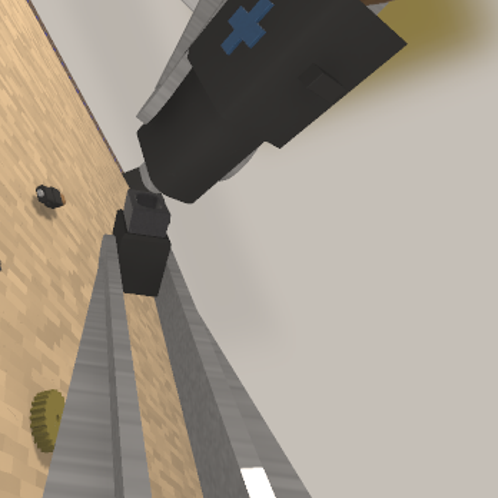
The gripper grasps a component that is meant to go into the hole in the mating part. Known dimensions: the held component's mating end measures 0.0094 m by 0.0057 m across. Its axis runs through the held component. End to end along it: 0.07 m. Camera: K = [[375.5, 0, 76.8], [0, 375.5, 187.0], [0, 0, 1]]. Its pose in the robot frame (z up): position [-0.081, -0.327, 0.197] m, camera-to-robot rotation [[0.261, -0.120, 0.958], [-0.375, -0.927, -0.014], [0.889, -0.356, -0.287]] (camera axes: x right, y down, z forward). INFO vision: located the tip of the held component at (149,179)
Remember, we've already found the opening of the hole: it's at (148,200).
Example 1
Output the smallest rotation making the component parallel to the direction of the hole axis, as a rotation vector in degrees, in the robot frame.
[-27, 3, -14]
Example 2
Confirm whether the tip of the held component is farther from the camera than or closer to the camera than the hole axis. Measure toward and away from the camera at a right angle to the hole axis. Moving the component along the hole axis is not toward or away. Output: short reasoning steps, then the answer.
Leading end at (149,179), hole at (148,200)
Gap along the axis ≈ 6.4 mm
Pushed straight in, it lands at (144,203)
Its miss has a component of 3.7 px closer to the camera
Scale that way ≈ 1.43 px/mm
Offset = 3.7 / 1.43 = 2.6 mm
=> closer
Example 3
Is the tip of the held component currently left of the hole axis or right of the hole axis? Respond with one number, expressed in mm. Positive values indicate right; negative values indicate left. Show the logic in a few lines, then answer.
Leading end at (149,179), hole at (148,200)
Gap along the axis ≈ 6.4 mm
Pushed straight in, it lands at (144,203)
Its miss has a component of 3.0 px left
Scale that way ≈ 4.01 px/mm
Offset = 3.0 / 4.01 = 0.7 mm
=> -0.7
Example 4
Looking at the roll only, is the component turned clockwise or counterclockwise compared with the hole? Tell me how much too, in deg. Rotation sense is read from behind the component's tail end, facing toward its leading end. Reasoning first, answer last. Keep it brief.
Across its leading end, its midline runs from (141,176) to (158,182)
Matched to the hole, that would run from (140,174) to (158,184)
So it's rolled about 15° counterclockwise
=> 15° counterclockwise
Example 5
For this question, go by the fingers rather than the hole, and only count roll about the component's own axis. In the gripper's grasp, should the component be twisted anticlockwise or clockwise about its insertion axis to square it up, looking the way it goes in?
Clockwise
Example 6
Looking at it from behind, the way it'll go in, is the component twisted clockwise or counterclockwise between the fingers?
counterclockwise
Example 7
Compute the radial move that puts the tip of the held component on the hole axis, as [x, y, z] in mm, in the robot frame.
[2.6, 0.1, 0.8]
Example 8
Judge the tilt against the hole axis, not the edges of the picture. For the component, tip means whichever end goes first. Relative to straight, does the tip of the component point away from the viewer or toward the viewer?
away
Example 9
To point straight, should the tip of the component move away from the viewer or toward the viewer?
toward
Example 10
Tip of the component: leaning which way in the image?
Left
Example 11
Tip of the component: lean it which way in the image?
Right
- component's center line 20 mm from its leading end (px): (208,120)
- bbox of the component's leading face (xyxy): [139, 166, 160, 193]
